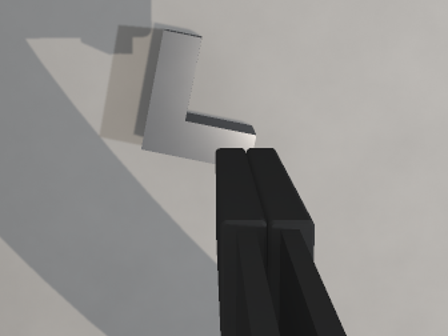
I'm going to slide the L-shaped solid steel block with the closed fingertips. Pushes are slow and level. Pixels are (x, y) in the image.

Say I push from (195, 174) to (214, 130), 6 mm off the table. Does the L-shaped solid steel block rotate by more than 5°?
Yes.
